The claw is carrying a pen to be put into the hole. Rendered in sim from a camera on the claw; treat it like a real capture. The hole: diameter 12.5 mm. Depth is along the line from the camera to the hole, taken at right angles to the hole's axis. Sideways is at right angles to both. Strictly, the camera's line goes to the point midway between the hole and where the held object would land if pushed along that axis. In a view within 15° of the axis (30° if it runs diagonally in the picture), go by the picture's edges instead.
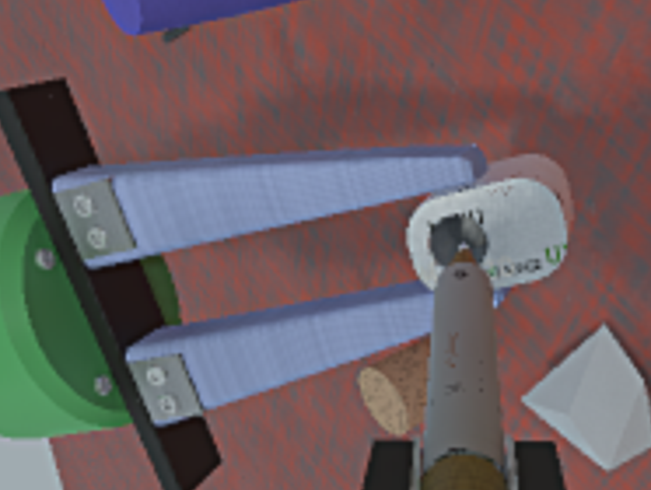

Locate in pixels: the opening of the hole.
(458, 244)
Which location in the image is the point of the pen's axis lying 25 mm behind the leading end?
(463, 293)
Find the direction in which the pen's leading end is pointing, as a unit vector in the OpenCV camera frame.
[0.00, -0.52, 0.86]
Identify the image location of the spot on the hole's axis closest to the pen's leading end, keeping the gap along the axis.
(452, 254)
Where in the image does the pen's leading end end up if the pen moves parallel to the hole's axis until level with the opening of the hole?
(468, 236)
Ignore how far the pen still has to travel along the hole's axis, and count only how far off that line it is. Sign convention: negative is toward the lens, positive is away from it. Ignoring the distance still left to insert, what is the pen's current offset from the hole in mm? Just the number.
-2.6
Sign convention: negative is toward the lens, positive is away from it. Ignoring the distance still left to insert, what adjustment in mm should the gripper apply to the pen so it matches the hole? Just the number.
2.6
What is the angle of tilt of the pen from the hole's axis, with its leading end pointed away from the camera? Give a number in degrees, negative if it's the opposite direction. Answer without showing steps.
0
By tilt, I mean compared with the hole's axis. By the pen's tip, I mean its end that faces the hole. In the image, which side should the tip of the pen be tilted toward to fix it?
Right
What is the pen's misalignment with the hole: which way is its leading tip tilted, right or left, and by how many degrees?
Left, 9 degrees
